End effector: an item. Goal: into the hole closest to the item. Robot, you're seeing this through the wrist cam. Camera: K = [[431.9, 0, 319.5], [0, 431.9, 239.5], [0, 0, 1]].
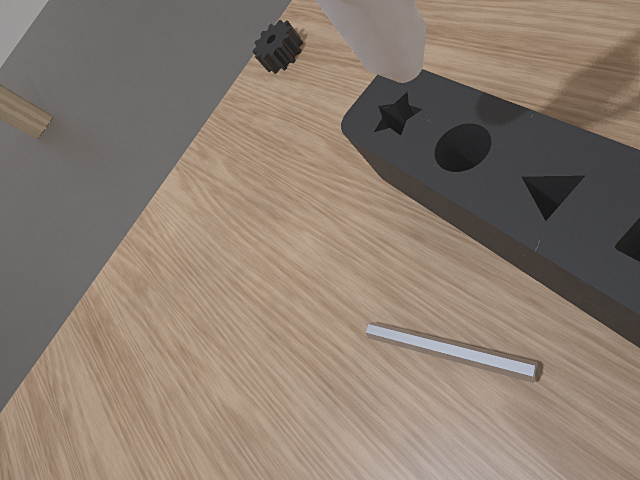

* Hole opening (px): (462, 147)
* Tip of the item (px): (407, 68)
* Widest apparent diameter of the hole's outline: 60 px
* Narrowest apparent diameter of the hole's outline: 44 px
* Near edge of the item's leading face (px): (413, 79)
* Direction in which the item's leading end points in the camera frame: [0.53, 0.29, 0.80]
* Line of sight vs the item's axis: 44.1 deg
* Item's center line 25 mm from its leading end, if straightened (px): (372, 4)
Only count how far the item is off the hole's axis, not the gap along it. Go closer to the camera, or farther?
Farther.
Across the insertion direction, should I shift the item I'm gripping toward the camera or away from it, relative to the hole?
I should shift it away from the camera.
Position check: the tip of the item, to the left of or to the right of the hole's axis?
Left
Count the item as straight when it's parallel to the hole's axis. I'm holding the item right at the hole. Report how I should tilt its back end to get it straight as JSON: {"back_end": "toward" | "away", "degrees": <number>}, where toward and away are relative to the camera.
{"back_end": "away", "degrees": 4.8}
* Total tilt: 5.1 deg
